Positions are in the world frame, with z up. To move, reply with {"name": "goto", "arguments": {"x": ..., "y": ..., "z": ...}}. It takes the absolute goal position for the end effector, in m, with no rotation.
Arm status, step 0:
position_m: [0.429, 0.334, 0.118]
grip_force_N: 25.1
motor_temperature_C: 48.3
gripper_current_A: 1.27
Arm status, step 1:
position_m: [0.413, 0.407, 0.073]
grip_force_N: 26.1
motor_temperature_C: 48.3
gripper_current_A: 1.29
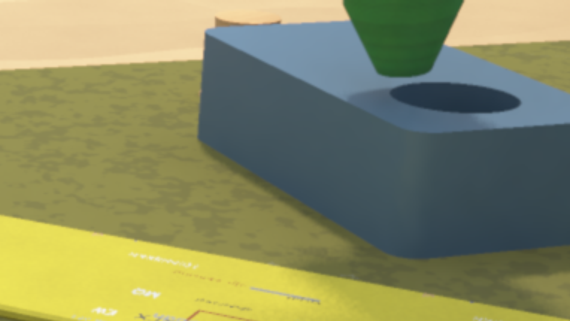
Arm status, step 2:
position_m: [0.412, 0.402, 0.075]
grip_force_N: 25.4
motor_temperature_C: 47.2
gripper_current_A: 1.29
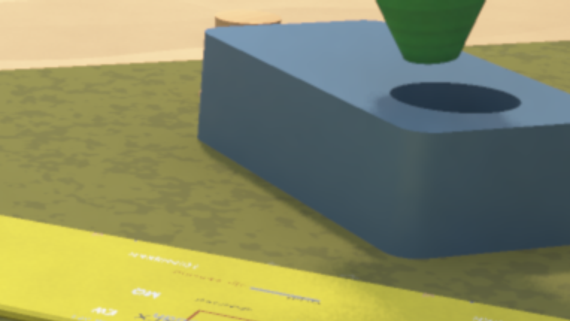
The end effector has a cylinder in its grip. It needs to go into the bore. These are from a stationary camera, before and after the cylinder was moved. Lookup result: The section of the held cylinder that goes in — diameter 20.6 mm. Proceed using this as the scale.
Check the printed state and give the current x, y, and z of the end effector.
[0.412, 0.402, 0.075]
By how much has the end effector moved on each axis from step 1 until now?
[-0.001, -0.005, 0.002]
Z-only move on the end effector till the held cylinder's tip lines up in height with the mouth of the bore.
{"name": "goto", "arguments": {"x": 0.412, "y": 0.402, "z": 0.069}}
